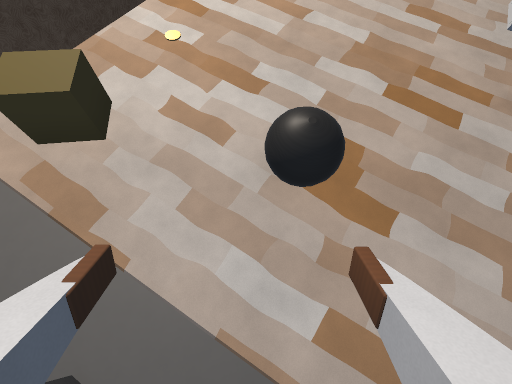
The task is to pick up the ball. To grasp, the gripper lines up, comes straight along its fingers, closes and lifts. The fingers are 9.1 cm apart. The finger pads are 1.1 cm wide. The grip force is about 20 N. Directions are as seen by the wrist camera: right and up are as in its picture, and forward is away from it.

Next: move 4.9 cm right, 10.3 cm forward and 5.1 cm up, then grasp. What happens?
It slips out as the fingers close.

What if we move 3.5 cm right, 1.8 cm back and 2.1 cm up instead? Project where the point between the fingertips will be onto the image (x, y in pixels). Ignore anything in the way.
[340, 208]

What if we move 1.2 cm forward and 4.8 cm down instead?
[236, 363]

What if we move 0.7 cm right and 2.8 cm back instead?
[251, 284]
